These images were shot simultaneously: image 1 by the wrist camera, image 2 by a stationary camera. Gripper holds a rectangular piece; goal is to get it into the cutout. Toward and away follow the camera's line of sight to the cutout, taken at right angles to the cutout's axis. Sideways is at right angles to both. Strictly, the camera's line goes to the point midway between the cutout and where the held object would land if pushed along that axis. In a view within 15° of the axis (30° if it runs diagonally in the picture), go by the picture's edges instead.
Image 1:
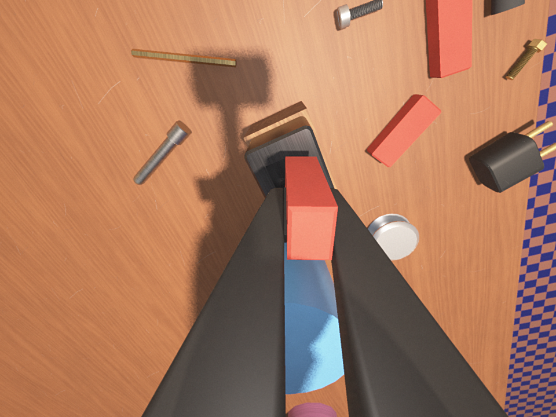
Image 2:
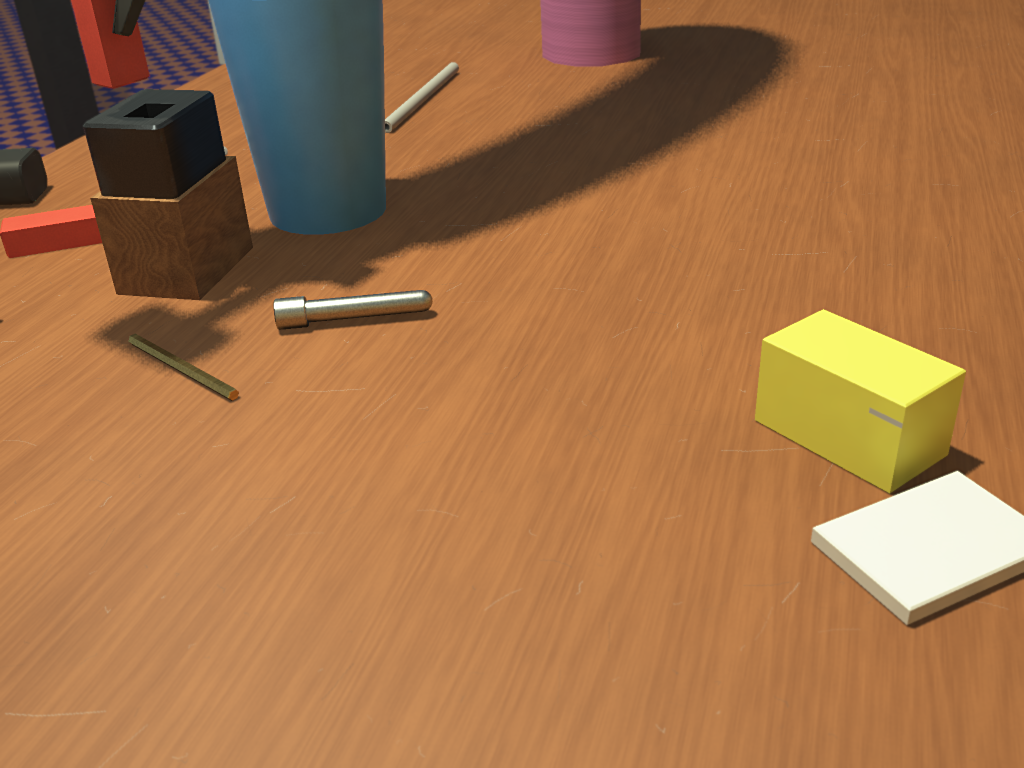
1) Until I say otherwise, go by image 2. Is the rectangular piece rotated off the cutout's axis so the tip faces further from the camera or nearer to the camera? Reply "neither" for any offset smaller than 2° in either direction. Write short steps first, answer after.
If it were straight, the rectangular piece would be seen about 76° from end-on
It's seen about 76° from end-on
Its rear end leans 76 - 76 = 0°
Answer: neither

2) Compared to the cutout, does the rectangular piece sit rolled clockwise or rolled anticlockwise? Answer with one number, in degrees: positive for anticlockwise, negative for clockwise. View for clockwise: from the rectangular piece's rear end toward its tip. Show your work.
Across its tip, its midline runs from (105, 87) to (138, 77)
Matched to the cutout, that would run from (111, 87) to (131, 76)
So it's rolled about 24° clockwise
Answer: -24

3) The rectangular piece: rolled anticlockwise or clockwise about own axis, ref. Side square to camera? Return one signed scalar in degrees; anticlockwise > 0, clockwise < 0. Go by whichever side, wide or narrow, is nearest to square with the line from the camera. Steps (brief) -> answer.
Across its tip, its midline runs from (105, 87) to (138, 77)
Square to the camera, that would run from (101, 84) to (142, 79)
So it's rolled about 33° anticlockwise
Answer: 33
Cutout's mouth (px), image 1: (285, 177)
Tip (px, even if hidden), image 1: (299, 175)
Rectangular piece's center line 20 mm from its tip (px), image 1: (303, 194)
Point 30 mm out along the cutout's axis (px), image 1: (286, 204)
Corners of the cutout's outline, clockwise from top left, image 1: (265, 166), (291, 155), (305, 187), (280, 197)
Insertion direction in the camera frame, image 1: [0.02, -0.46, 0.89]
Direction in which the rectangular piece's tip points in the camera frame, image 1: [0.02, -0.46, 0.89]
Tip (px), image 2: (121, 82)
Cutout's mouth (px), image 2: (149, 110)
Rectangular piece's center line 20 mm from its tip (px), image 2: (109, 31)
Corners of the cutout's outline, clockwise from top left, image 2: (122, 117), (145, 103), (175, 104), (153, 118)
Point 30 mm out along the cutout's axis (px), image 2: (132, 35)
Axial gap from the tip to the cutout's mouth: 12.3 mm
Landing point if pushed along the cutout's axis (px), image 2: (129, 111)
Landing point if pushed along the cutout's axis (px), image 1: (298, 166)

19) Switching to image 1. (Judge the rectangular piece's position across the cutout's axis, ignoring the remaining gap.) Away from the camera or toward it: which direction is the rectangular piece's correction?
Away from the camera.
